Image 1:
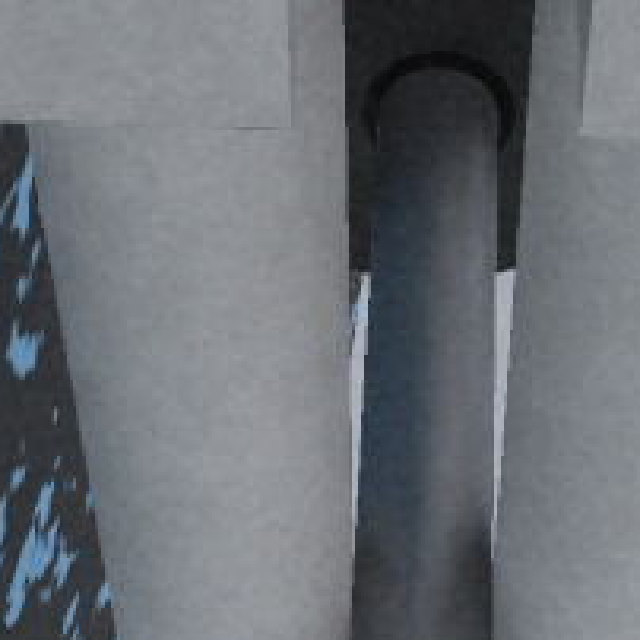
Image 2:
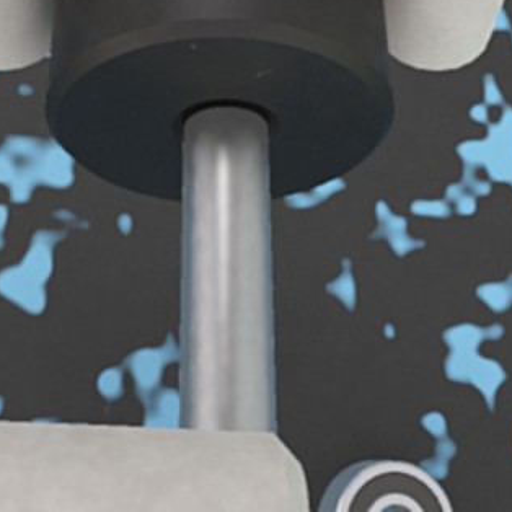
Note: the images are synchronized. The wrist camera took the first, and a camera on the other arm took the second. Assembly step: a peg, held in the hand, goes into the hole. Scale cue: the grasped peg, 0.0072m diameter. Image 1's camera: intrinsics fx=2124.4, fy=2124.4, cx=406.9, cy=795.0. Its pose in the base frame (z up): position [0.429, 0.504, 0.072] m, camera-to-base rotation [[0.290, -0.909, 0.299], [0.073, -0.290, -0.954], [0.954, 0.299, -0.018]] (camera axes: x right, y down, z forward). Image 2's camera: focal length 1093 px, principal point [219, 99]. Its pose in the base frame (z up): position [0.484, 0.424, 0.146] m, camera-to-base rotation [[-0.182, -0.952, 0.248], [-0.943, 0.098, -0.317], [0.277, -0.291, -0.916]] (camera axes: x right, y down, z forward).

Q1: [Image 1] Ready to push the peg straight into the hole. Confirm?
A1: Yes. It's lined up and straight, so slide it straight in.
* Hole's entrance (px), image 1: [438, 114]
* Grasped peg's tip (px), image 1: [438, 116]
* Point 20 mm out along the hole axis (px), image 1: [431, 362]
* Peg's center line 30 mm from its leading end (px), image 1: [425, 506]
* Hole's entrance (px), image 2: [225, 127]
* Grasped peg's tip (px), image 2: [225, 129]
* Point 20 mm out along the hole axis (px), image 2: [227, 351]
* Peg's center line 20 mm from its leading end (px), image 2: [227, 354]
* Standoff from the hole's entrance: 0 mm
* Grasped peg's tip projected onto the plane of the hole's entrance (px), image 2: [225, 127]
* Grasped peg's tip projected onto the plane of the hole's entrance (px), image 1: [438, 114]
